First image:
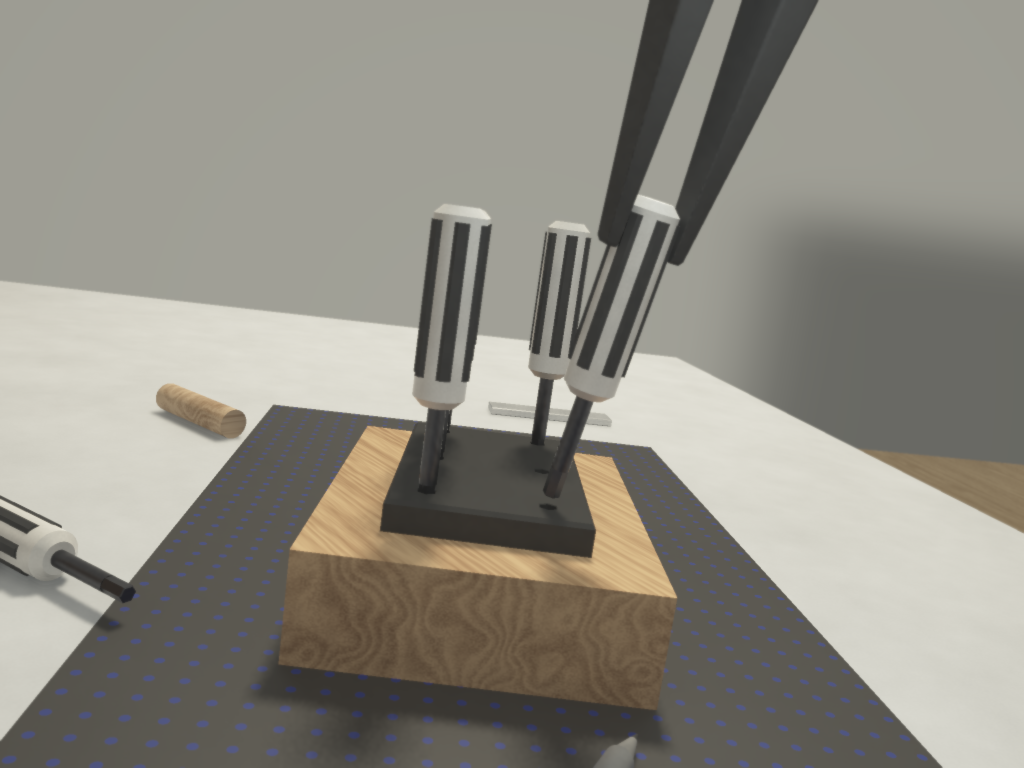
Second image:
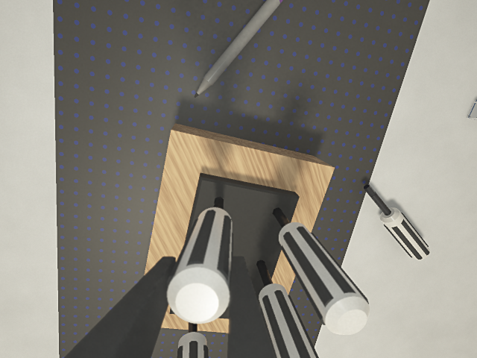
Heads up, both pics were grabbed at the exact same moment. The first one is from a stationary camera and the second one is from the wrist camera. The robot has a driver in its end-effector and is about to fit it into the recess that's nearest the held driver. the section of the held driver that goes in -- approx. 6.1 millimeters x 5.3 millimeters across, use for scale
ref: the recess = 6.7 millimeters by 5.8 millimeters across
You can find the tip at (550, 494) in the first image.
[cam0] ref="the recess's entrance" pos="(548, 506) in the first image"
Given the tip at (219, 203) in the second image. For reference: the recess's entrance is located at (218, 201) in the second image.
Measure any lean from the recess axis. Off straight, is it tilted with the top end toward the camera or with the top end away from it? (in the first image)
Top toward

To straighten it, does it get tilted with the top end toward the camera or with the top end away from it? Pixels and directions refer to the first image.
Top away

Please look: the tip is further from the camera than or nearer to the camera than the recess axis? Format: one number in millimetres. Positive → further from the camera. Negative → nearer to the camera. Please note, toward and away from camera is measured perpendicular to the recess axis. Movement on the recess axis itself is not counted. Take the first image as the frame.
-0.6
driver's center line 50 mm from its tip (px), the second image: (212, 231)
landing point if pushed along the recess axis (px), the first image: (548, 507)
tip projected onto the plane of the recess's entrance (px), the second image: (218, 200)
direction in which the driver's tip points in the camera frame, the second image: [0.00, -0.18, 0.98]
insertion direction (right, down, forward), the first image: [-0.14, 0.97, 0.18]
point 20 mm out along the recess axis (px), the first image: (556, 449)

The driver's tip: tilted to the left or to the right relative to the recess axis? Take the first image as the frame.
left

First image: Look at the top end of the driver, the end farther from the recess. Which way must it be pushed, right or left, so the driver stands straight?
Left
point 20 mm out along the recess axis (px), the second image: (221, 214)

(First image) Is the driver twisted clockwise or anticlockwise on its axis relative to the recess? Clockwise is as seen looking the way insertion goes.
anticlockwise

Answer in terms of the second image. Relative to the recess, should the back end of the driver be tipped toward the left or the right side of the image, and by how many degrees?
Toward the right side, 7 degrees

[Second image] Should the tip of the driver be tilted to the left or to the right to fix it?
The tip should be tilted to the left.

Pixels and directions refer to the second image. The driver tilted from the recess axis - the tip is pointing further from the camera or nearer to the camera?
further

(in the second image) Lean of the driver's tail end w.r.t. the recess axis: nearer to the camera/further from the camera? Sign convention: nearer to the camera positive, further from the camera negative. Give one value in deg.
9
